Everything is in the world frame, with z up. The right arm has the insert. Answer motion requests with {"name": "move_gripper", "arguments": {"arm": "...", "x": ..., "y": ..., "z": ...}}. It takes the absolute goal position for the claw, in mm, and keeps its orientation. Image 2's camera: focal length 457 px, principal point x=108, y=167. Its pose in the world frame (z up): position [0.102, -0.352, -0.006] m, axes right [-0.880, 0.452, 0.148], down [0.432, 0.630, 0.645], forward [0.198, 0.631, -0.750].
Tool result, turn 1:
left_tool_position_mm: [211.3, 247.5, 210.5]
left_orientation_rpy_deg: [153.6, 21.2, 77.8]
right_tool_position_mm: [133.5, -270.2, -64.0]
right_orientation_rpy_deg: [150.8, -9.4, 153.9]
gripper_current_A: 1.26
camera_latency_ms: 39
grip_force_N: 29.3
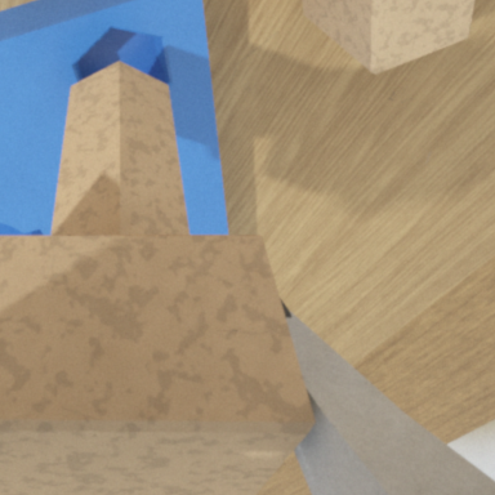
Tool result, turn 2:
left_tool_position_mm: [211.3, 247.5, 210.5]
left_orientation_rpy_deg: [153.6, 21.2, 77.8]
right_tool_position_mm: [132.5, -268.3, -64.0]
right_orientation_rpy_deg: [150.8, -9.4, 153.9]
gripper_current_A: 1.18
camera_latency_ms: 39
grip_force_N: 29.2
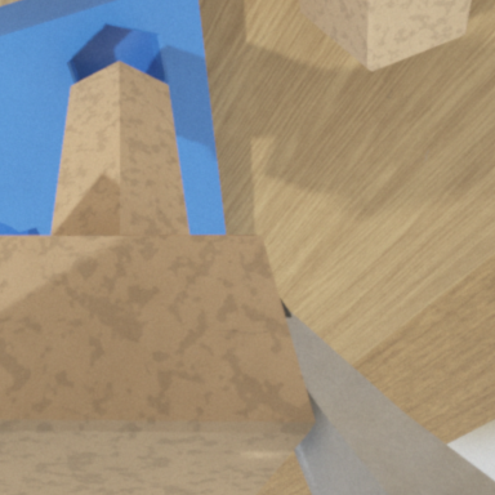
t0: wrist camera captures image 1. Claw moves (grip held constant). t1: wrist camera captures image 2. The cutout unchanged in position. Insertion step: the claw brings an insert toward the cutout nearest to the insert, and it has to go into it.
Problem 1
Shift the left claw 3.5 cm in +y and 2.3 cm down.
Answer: {"name": "move_gripper", "arguments": {"arm": "left", "x": 211.3, "y": 282.5, "z": 187.5}}
